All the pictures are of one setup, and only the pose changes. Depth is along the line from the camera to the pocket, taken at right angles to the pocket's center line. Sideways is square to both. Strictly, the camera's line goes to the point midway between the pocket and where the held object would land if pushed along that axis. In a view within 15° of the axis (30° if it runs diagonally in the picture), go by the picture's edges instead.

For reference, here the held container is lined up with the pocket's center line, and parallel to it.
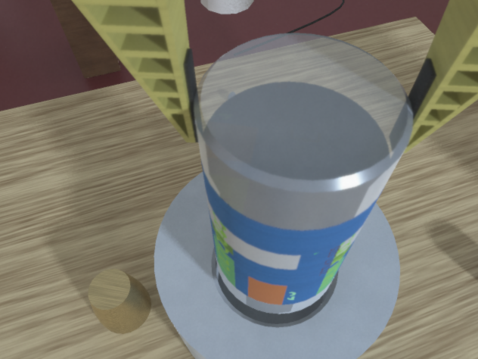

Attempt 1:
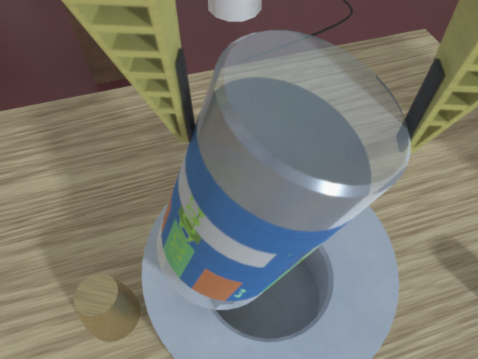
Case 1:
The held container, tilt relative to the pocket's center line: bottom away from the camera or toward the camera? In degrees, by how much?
away, 2 deg
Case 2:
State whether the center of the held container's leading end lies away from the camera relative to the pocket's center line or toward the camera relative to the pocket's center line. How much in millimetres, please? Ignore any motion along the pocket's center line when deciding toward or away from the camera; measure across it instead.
away, 8.2 mm
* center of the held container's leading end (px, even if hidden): [217, 249]
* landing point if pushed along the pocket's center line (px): [218, 256]

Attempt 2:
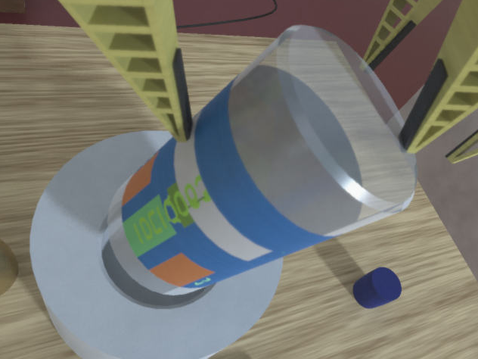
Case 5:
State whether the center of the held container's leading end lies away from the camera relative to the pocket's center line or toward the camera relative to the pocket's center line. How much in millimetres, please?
toward, 2.7 mm
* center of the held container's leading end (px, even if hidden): [168, 230]
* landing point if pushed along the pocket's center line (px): [162, 247]

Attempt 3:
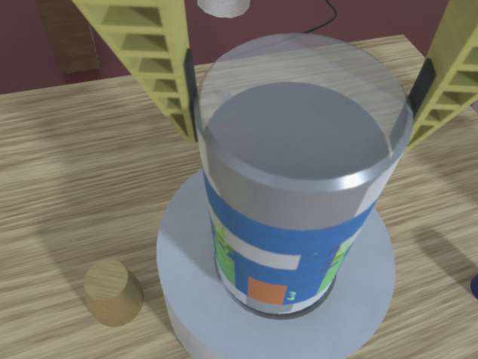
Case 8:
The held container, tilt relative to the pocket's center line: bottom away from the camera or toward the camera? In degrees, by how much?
away, 3 deg
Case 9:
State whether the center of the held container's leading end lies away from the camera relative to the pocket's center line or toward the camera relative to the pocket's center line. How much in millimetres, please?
toward, 4.5 mm
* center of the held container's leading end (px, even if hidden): [275, 254]
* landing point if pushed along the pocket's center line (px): [272, 263]

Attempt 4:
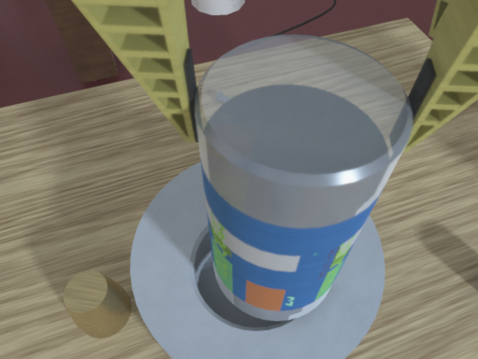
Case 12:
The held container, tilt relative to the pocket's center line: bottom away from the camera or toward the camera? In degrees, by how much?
toward, 2 deg
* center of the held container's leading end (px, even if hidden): [273, 260]
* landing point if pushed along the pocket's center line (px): [273, 263]

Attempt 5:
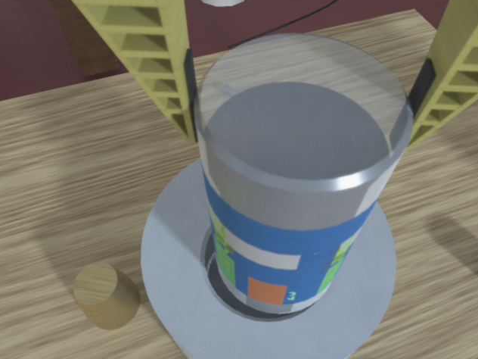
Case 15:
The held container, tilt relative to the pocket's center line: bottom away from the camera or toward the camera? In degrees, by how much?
0 deg
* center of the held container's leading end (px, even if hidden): [275, 254]
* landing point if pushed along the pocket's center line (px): [275, 254]
